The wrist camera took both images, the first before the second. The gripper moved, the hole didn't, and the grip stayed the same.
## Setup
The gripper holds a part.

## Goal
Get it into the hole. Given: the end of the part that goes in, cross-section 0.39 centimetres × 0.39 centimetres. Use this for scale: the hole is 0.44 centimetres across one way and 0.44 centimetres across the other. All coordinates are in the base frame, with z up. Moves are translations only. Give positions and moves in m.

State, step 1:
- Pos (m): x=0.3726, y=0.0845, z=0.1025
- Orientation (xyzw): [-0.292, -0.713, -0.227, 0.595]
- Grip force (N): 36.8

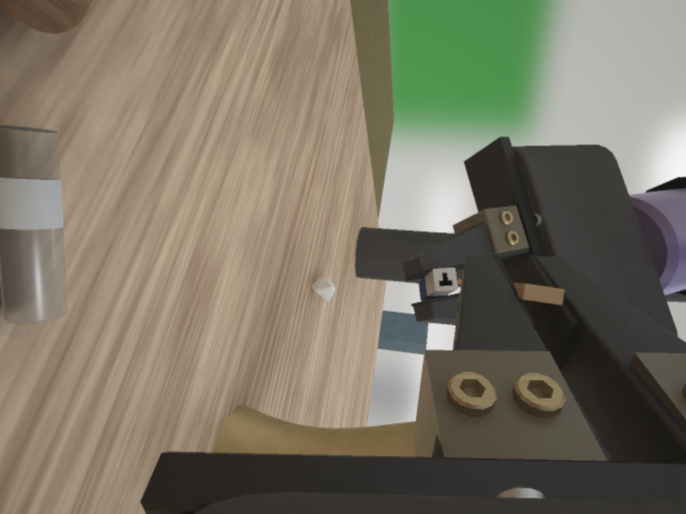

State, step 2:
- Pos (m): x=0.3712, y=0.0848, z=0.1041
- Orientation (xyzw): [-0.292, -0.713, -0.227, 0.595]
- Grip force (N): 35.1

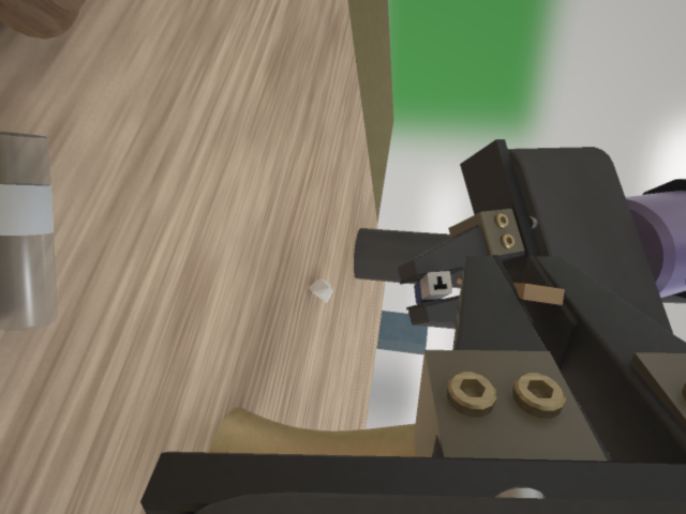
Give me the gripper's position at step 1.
x=0.3726, y=0.0845, z=0.1025
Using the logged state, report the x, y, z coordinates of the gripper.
x=0.3712, y=0.0848, z=0.1041
